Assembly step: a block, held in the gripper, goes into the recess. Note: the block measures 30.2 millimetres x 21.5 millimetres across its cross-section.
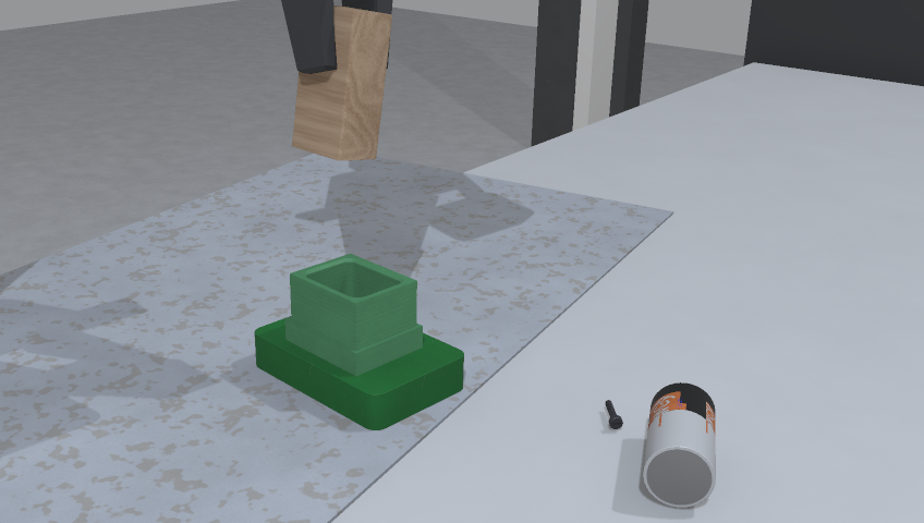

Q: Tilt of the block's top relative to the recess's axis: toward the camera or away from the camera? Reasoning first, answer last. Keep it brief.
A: If it were straight, the block would be seen about 74° from end-on
It's seen about 80° from end-on
Its top leans 80 - 74 = 6° away from the camera, so its lower end points toward the camera
Final answer: away
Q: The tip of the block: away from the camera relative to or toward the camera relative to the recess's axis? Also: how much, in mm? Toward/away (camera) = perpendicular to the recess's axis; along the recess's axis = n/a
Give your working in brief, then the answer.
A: Lower end at [333, 152], recess at [353, 276]
Gap along the axis ≈ 55.0 mm
Pushed straight in, it lands at [336, 274]
Its miss has a component of 3.1 px away from the camera
Scale that way ≈ 0.88 px/mm
Offset = 3.1 / 0.88 = 3.5 mm
Final answer: 3.5 mm away
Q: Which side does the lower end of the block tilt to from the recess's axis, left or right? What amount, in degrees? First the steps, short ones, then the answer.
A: Lower end at [333, 152]
50 mm back along its center line: [346, 31]
If it were straight, that would be at [331, 31]
The difference has a component of 14.9 px right
At about 2.5 px/mm, that's 14.9 / 2.5 = 6.0 mm
Its top leans asin(6.0 / 50) = 7° that way, so its lower end points left
Final answer: 7° left
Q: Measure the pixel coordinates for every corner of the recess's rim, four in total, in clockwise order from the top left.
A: [302, 273], [349, 257], [404, 280], [356, 297]
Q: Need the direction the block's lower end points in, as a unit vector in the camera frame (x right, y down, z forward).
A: [-0.13, 0.96, 0.25]
